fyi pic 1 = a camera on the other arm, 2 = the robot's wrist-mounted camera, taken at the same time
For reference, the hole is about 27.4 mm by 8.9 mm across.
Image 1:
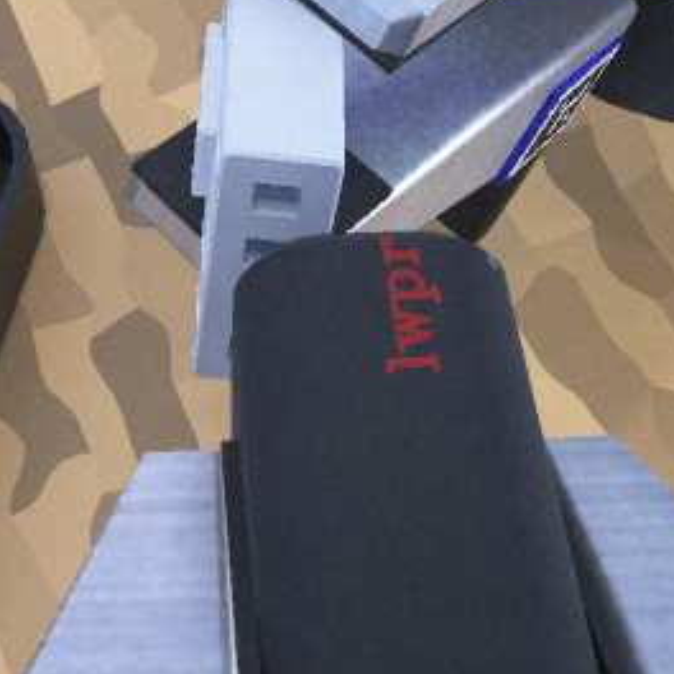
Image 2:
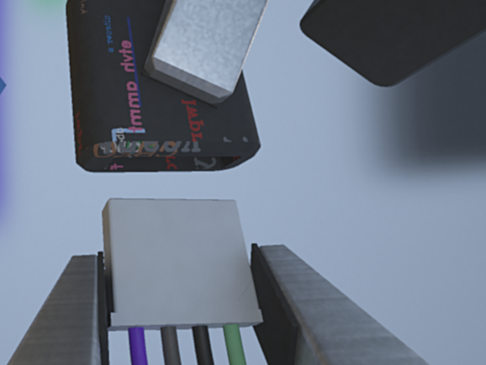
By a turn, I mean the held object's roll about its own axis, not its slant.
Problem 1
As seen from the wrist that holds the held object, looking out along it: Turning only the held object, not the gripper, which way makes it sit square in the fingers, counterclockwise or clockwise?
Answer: counterclockwise
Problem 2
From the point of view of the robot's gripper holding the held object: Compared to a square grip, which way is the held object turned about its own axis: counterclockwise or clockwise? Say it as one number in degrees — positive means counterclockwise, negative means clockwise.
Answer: -11.4
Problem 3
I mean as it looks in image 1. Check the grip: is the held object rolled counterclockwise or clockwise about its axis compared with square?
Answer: counterclockwise
